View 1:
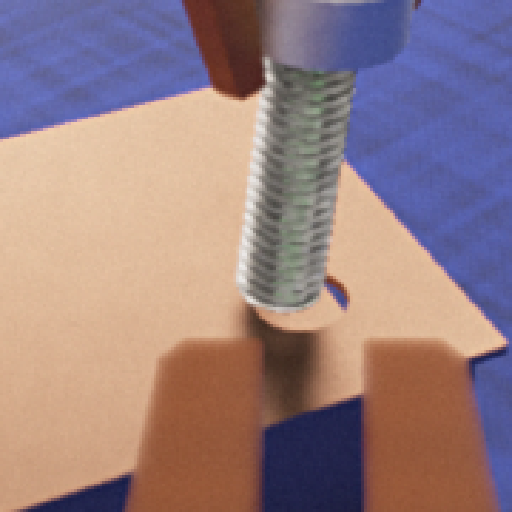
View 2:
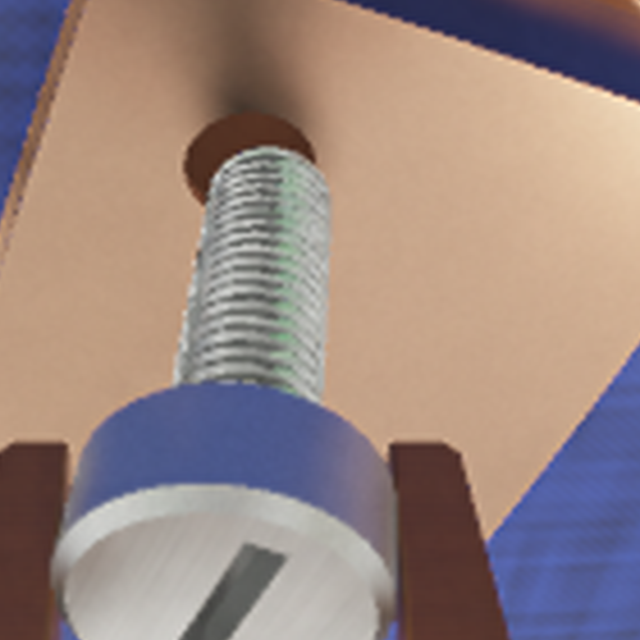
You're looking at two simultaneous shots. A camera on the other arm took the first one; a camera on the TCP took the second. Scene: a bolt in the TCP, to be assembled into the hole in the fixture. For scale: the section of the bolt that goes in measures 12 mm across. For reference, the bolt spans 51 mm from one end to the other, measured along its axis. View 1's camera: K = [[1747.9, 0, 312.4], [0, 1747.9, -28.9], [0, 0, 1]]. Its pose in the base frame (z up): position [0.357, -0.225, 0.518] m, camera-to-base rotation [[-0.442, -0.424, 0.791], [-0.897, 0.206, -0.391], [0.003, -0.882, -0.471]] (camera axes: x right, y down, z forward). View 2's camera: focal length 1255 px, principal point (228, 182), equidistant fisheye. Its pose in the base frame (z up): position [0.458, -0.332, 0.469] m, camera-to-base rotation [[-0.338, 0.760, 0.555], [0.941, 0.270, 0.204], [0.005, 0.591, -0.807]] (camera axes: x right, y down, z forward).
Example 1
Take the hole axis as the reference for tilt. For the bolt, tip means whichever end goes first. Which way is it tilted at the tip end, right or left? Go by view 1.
left
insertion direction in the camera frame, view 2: [-0.01, -0.59, 0.81]
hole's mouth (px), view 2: (250, 168)
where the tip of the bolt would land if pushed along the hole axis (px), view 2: (270, 185)
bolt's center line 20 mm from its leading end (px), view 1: (297, 161)
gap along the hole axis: 2 mm
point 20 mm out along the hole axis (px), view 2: (254, 307)
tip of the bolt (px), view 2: (270, 196)
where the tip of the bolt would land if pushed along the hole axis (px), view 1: (279, 298)
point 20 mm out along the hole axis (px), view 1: (301, 174)
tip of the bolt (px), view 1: (279, 287)
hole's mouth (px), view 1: (301, 298)
